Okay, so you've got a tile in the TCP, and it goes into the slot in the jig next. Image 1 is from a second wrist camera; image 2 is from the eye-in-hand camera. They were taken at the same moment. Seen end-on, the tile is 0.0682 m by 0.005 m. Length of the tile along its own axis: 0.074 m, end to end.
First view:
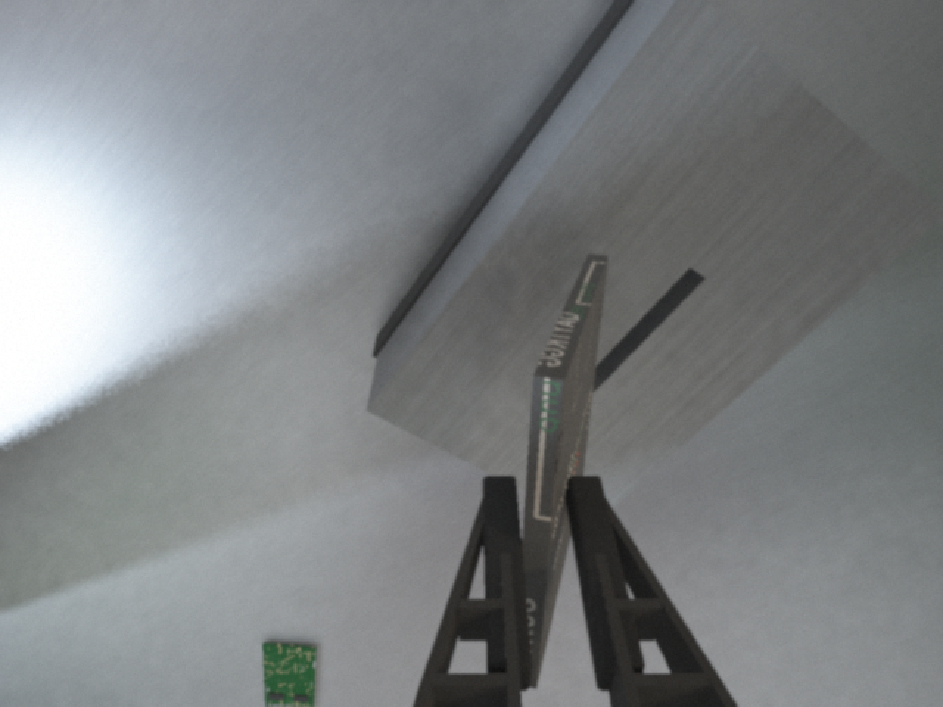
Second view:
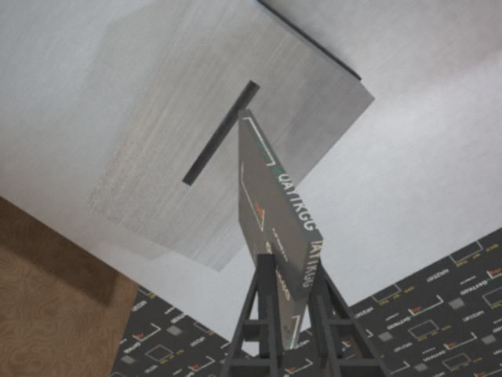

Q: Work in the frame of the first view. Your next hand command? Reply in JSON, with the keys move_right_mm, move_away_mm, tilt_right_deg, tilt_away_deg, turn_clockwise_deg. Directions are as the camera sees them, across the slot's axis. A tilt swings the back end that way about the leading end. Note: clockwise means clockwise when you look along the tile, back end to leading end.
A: {"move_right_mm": 10.0, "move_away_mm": 12.1, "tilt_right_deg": 12, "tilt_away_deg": 14, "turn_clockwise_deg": 34}
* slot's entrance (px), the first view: (616, 357)
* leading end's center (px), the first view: (585, 375)
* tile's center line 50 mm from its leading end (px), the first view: (556, 475)
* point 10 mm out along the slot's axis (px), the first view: (623, 375)
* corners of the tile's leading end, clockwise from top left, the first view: (588, 253), (608, 255), (583, 480), (566, 477)
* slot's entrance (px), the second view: (217, 137)
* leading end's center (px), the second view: (243, 171)
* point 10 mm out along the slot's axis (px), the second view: (216, 146)
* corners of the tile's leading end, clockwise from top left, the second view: (238, 109), (249, 108), (246, 218), (238, 220)
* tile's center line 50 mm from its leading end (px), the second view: (277, 250)
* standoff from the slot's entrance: 0.021 m
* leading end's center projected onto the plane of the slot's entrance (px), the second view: (243, 151)
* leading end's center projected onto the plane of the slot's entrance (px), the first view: (575, 334)
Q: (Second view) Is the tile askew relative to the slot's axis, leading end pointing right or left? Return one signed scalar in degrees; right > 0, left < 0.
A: -17
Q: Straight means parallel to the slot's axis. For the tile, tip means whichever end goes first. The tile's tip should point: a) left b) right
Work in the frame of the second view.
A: b
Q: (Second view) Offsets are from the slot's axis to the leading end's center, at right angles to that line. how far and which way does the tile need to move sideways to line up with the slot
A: 14 mm left
